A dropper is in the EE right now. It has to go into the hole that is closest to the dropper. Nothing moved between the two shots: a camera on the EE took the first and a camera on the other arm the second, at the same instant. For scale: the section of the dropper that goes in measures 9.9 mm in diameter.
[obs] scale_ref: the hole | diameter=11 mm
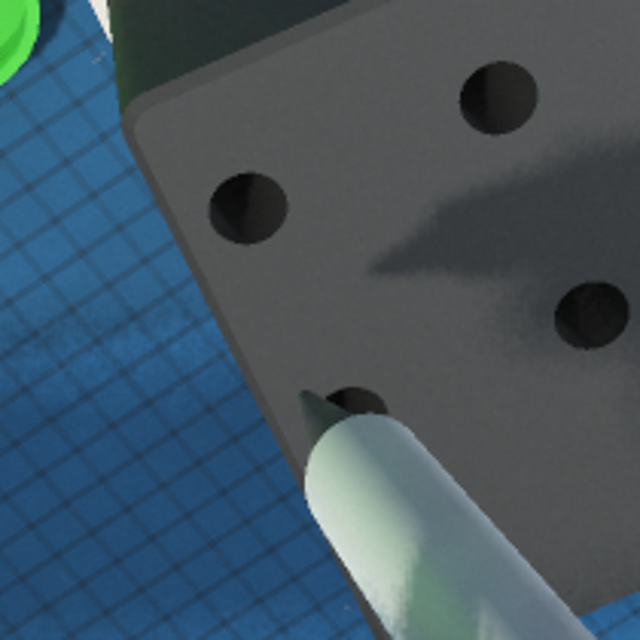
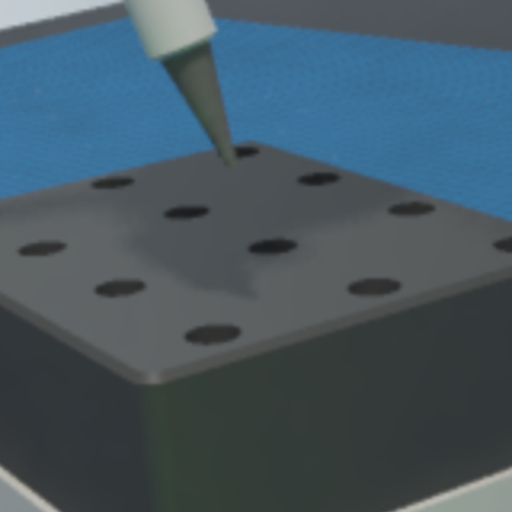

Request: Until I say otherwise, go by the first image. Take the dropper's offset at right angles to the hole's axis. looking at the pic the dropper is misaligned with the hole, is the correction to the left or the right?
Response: to the left

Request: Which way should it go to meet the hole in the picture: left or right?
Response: Left

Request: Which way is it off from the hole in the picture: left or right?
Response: Right

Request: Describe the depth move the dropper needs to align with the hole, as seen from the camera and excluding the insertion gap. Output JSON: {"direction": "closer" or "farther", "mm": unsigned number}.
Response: {"direction": "closer", "mm": 7}

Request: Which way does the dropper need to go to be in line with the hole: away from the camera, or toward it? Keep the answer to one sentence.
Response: It needs to go toward the camera.

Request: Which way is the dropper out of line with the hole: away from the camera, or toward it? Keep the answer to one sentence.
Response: It is out of line away from the camera.

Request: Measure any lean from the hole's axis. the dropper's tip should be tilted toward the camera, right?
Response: yes

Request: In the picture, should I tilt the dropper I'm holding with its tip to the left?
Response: No

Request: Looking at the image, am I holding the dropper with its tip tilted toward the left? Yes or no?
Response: Yes
